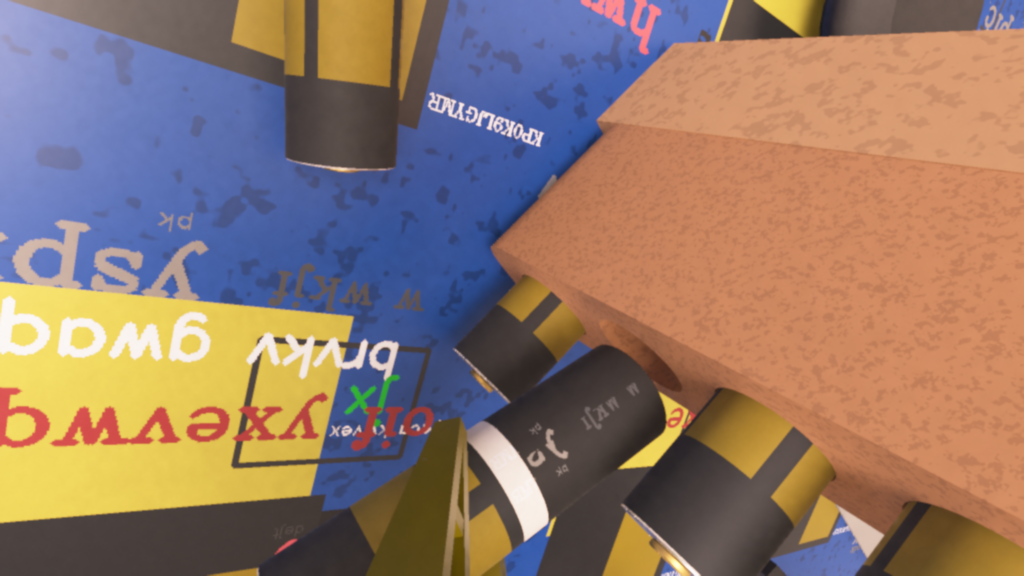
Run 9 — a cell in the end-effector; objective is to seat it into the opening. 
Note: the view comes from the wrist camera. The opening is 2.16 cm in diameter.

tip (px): (627, 390)
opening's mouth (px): (639, 355)
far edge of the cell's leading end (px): (609, 404)
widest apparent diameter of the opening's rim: 107 px
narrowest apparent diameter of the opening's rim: 24 px
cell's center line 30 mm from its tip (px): (505, 476)
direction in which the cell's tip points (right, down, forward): [0.80, -0.44, 0.40]
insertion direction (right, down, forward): [0.69, -0.71, 0.17]
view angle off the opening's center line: 77°
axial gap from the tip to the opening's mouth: 0.75 cm
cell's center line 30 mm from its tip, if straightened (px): (524, 506)
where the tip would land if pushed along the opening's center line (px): (652, 362)

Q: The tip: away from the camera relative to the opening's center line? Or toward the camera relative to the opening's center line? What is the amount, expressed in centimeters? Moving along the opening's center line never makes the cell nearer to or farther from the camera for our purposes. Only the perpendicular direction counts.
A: toward, 0.29 cm

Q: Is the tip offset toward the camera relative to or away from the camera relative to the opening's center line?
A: toward

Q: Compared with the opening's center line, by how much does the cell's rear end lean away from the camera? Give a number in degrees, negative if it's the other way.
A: -18

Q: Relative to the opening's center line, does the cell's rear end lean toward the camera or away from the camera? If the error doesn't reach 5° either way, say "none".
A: toward

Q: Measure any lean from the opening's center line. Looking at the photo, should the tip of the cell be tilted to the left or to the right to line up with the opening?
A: To the left.
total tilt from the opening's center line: 22°
